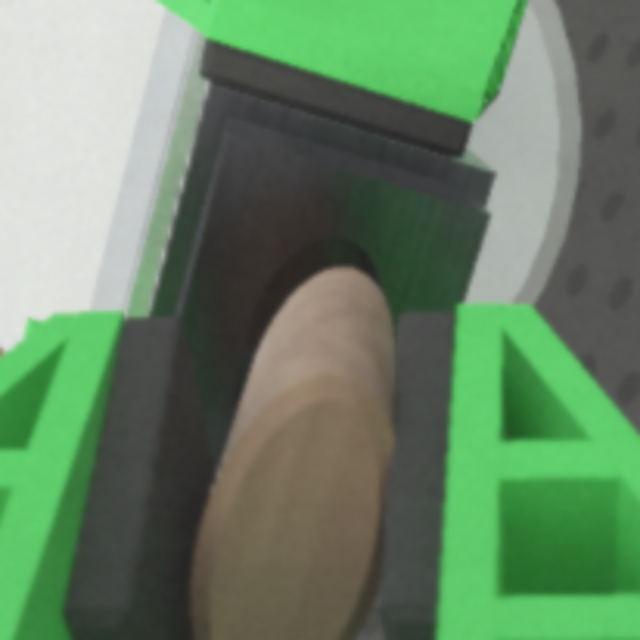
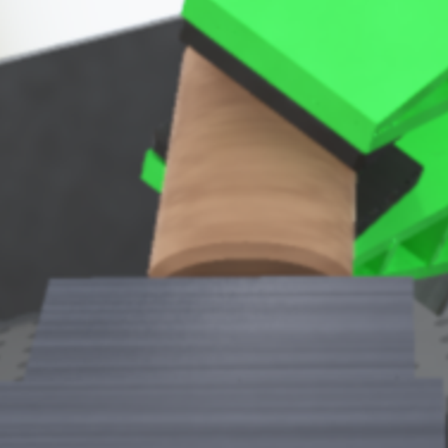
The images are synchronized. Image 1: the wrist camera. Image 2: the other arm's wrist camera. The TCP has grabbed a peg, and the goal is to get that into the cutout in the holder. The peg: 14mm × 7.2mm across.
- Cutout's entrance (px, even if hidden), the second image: [243, 372]
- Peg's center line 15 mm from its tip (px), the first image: [306, 470]
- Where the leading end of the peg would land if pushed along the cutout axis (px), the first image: [309, 360]
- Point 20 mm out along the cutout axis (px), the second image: [262, 192]
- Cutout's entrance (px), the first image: [309, 362]
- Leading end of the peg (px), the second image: [249, 290]
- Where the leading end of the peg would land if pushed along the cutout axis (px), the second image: [240, 372]
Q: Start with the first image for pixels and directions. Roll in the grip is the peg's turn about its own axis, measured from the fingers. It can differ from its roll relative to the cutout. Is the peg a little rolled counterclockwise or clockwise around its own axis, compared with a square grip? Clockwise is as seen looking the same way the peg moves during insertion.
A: Clockwise
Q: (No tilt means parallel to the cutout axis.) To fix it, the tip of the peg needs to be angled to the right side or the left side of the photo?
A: It needs to be angled to the left side.
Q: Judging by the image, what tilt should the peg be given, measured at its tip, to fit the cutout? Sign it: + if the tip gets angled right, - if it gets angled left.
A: -5°
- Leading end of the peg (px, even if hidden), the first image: [317, 395]
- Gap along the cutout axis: 8 mm
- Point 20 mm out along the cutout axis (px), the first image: [329, 457]
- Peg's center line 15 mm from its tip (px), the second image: [263, 151]
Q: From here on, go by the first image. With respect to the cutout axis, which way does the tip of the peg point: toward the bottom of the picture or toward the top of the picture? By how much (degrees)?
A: 1° down
